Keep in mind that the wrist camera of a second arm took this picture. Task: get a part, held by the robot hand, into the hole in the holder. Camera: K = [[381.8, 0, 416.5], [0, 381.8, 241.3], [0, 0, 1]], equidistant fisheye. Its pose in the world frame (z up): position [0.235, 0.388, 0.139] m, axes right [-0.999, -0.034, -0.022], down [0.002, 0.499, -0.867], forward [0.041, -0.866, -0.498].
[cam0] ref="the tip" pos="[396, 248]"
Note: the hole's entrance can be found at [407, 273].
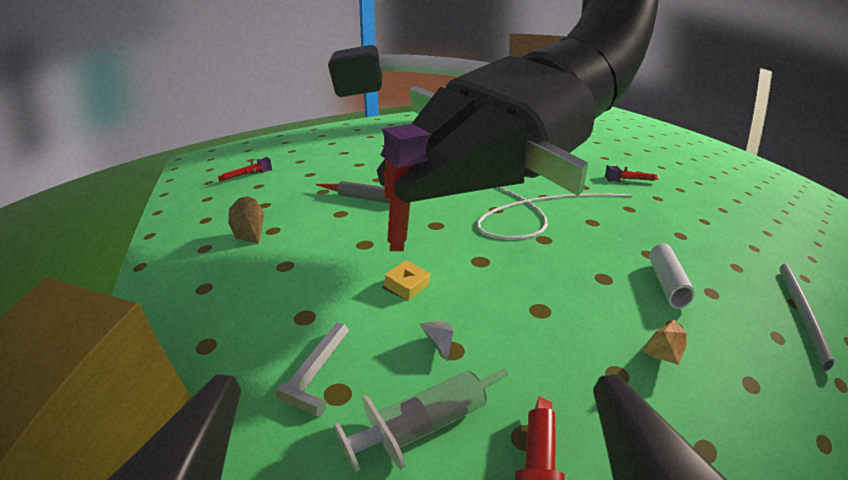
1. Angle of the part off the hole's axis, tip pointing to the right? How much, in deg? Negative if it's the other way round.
-1

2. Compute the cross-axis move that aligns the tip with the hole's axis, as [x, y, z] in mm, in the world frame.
[-7.4, -7.6, -0.2]

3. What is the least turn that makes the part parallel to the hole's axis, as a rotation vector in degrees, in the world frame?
[2, 1, 0]

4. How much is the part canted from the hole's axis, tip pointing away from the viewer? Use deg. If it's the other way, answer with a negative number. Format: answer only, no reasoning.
+2

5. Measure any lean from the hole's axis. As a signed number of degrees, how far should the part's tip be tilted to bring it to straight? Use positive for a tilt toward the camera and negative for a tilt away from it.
+2°

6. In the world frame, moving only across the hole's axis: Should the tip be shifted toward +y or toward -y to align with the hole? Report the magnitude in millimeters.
-y, 7.6 mm

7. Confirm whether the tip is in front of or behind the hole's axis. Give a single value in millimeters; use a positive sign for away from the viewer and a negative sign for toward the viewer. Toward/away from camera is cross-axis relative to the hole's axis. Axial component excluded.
-7.5

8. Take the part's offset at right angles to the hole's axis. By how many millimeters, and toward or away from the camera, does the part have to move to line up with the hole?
7.5 mm away from the camera.

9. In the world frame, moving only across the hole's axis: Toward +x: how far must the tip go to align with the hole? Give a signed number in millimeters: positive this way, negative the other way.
-7.4

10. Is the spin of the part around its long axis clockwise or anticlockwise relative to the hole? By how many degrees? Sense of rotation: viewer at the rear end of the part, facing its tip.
Hard to tell from this view: somewhere between 32 deg clockwise and 4 deg clockwise. I'd look again from closer, or from another side.

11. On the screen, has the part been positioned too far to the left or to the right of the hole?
It has been positioned too far to the left.
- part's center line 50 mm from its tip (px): [403, 164]
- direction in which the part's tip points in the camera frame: [-0.10, 0.80, 0.59]
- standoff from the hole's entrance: 23.1 mm
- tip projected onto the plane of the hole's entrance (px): [394, 281]
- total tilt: 2 deg
